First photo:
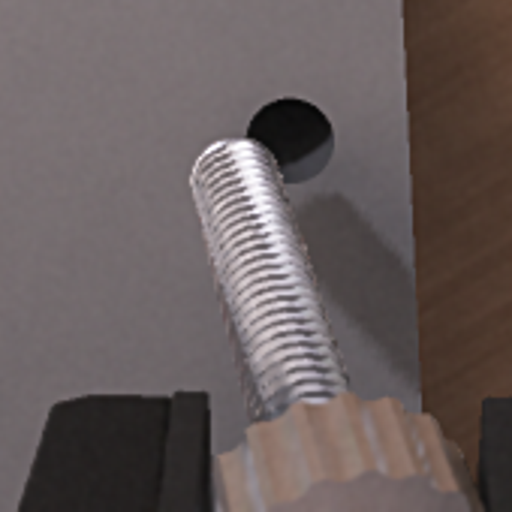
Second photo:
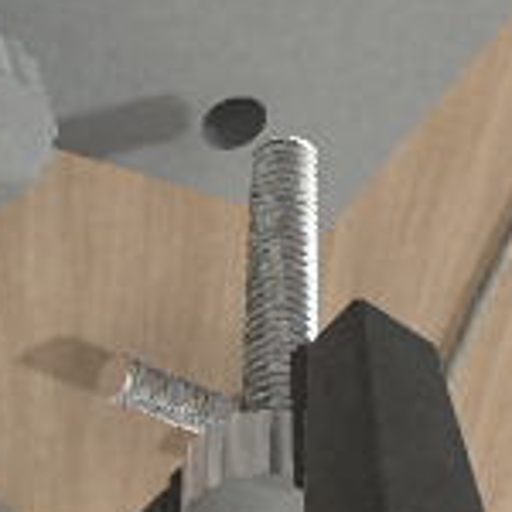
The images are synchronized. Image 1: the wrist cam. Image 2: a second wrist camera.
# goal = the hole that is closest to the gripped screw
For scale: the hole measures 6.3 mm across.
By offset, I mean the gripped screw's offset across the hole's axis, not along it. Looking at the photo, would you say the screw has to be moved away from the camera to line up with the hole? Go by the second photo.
Yes

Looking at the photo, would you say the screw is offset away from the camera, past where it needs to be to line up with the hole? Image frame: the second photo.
No

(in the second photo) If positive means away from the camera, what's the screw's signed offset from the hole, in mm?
-2 mm

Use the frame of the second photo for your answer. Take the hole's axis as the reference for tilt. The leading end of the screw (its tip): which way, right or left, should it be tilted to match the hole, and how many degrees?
Left, 18°

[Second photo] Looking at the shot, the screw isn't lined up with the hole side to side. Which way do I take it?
Left

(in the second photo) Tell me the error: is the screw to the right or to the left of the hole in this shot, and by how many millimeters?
To the right, 3 millimeters

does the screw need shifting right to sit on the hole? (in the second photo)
no
